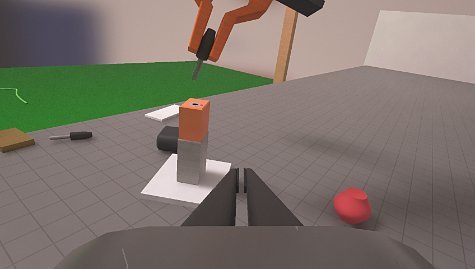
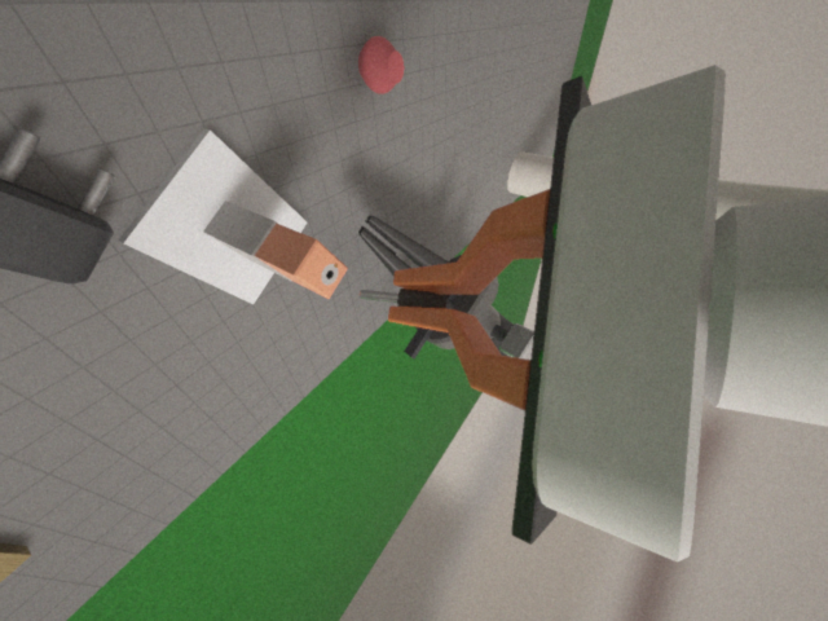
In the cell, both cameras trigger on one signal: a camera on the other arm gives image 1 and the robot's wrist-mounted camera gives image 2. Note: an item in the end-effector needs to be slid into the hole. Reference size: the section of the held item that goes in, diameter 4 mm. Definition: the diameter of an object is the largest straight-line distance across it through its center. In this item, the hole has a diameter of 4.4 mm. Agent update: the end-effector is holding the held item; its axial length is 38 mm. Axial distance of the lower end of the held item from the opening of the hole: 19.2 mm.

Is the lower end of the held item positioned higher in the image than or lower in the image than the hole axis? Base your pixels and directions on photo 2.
lower
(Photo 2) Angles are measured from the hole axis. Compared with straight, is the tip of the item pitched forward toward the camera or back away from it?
The tip is pitched forward toward the camera.
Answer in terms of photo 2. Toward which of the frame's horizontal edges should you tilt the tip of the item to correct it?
Toward the top edge
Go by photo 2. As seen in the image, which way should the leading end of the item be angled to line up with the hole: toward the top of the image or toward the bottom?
top
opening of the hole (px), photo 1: (195, 104)
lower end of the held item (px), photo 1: (193, 79)
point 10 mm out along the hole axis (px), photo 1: (195, 91)
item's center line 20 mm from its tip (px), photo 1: (202, 55)
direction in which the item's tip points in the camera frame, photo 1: [-0.41, 0.74, 0.53]
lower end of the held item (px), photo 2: (360, 293)
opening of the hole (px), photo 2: (329, 274)
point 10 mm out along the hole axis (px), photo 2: (345, 281)
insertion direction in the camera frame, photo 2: [-0.83, -0.38, 0.40]
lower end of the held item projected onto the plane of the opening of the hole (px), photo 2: (329, 279)
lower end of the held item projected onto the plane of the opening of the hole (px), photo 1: (192, 104)
